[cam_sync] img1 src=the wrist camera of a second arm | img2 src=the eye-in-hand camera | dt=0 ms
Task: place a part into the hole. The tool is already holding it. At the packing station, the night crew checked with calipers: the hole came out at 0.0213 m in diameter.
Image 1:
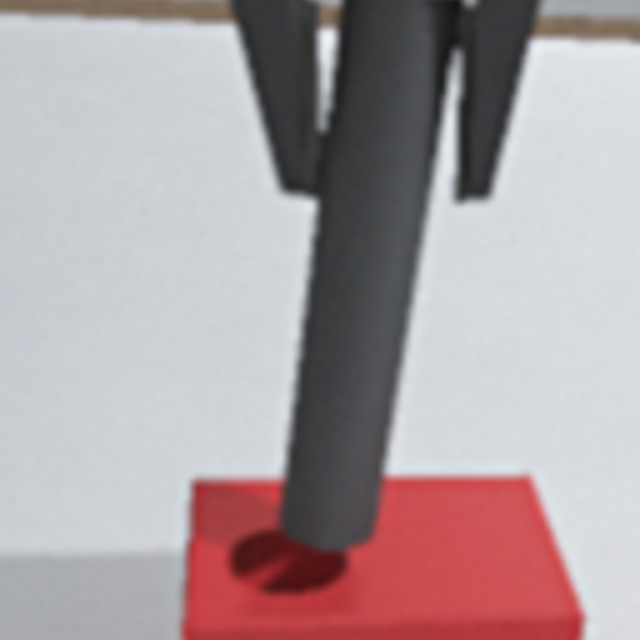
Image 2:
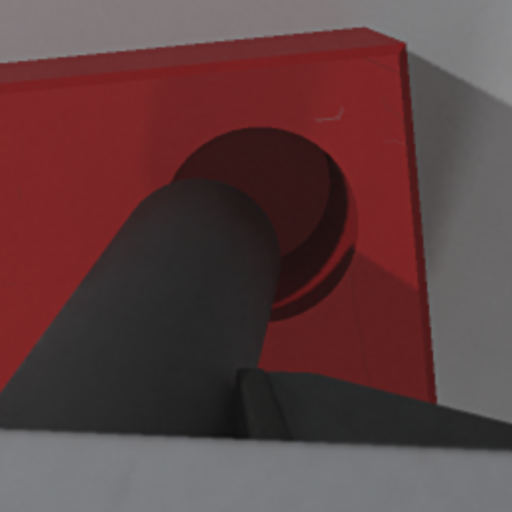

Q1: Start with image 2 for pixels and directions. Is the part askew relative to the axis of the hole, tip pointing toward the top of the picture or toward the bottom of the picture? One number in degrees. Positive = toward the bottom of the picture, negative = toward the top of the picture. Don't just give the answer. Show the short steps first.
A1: Tip at x=199, y=259
50 mm back along its center line: x=135, y=396
If it were straight, that would be at x=208, y=371
The difference has a component of 26.0 px toward the bottom of the picture
At about 12.86 px/mm, that's 26.0 / 12.86 = 2.0 mm
Its tail end leans asin(2.0 / 50) = 2° that way, so its tip points toward the top of the picture
Answer: -2
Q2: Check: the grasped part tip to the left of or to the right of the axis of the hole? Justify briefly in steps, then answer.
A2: Tip at x=199, y=259, hole at x=259, y=225
Gap along the axis ≈ 5.8 mm
Pushed straight in, it lands at x=198, y=249
Its miss has a component of 61.1 px to the left
Scale that way ≈ 9.34 px/mm
Offset = 61.1 / 9.34 = 6.5 mm
Answer: Left
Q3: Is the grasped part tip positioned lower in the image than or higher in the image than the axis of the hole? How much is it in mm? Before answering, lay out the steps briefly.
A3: Tip at x=199, y=259, hole at x=259, y=225
Gap along the axis ≈ 5.8 mm
Pushed straight in, it lands at x=198, y=249
Its miss has a component of 24.7 px toward the bottom of the picture
Scale that way ≈ 9.23 px/mm
Offset = 24.7 / 9.23 = 2.7 mm
Answer: Lower, 2.7 mm
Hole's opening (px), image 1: x=287, y=559
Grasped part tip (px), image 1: x=327, y=524
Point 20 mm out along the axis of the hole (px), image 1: x=286, y=457
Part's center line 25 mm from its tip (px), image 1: x=346, y=390
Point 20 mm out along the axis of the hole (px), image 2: x=269, y=257
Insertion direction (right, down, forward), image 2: [0.02, -0.10, 0.99]
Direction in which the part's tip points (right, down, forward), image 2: [0.13, -0.14, 0.98]
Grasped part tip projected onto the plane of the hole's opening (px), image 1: x=326, y=552
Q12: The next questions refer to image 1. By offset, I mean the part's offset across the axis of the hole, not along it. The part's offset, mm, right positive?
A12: 6.7 mm
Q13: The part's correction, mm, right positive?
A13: -6.7 mm
